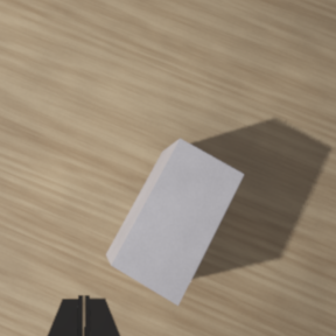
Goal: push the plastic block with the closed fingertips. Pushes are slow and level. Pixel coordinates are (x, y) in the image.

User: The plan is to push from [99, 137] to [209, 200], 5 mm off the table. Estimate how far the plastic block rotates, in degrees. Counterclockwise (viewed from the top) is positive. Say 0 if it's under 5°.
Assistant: -60
